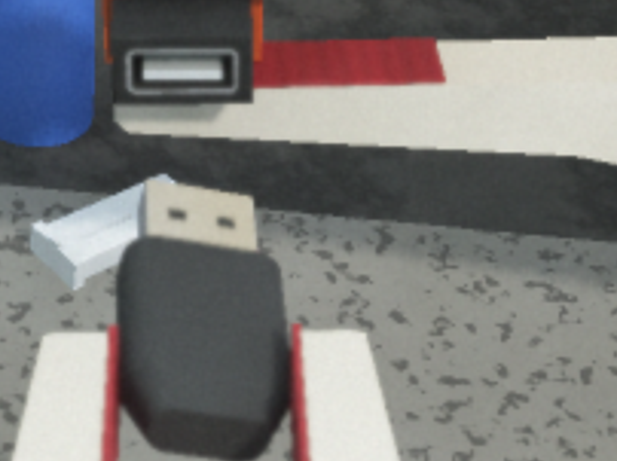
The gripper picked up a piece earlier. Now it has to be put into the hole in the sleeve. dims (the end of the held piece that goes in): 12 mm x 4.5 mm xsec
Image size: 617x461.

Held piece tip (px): x=194, y=203
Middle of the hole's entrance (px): x=182, y=71
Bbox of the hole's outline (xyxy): [130, 53, 233, 89]
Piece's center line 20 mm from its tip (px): x=201, y=322
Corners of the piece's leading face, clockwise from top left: x=145, y=177, x=253, y=195, x=243, y=227, x=136, y=210
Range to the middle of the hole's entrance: 22.1 cm
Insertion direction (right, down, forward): [-0.01, -0.64, 0.77]
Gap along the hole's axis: 2.95 cm
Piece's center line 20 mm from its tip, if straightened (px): x=194, y=315

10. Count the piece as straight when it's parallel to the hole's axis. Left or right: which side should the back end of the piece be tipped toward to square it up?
Left

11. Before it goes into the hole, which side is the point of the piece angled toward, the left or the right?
It's angled toward the left.

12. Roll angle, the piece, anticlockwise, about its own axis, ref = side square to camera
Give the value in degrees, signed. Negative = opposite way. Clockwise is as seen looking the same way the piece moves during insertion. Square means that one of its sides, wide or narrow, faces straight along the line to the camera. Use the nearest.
-16

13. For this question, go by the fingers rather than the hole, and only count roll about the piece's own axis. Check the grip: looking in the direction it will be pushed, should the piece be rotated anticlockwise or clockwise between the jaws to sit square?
It should be rotated anticlockwise between the jaws.

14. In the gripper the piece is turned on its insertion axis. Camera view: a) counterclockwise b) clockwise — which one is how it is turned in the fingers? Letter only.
b

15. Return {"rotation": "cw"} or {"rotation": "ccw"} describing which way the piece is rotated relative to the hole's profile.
{"rotation": "cw"}

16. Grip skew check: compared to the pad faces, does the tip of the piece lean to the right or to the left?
Left

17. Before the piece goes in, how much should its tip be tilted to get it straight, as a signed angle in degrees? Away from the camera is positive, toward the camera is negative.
+2°

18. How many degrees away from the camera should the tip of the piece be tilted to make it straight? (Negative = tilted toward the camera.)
2°

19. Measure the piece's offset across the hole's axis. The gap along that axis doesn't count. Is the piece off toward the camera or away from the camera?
toward the camera

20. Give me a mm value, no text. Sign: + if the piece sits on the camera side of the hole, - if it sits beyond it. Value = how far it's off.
0.8
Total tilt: 3°
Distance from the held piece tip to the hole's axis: 0.17 cm
